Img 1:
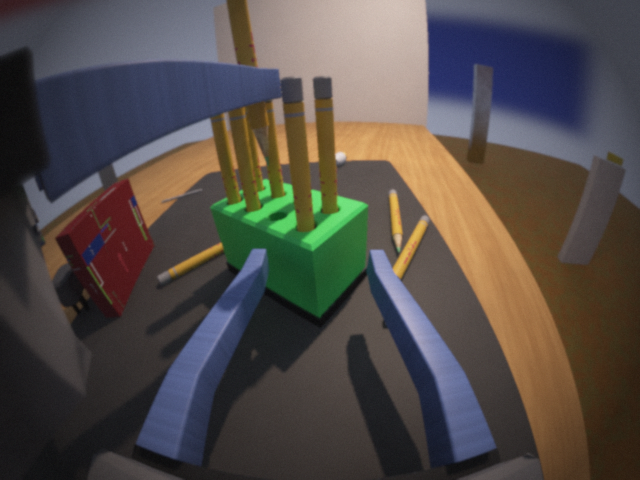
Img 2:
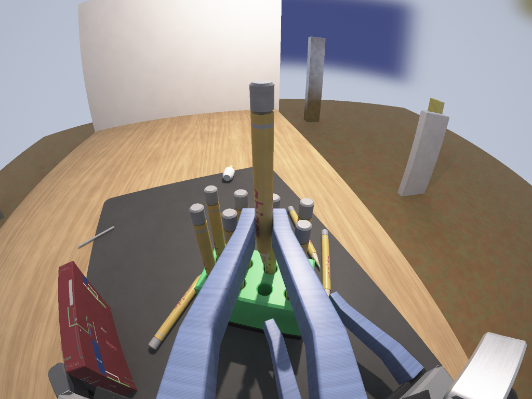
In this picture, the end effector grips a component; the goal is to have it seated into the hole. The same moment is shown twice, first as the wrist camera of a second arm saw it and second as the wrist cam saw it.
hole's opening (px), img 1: [277, 215]
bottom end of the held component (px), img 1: [268, 165]
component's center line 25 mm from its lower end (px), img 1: [258, 120]
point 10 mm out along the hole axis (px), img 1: [274, 199]
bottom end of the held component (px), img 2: [264, 266]
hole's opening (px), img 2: [264, 289]
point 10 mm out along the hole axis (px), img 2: [264, 282]
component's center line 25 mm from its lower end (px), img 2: [264, 244]
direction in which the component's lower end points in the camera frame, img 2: [0.01, 0.76, 0.65]
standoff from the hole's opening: 30 mm
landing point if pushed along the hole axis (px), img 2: [264, 289]
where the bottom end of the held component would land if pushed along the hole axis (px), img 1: [276, 215]

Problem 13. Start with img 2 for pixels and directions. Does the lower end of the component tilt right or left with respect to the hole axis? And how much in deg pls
1° right
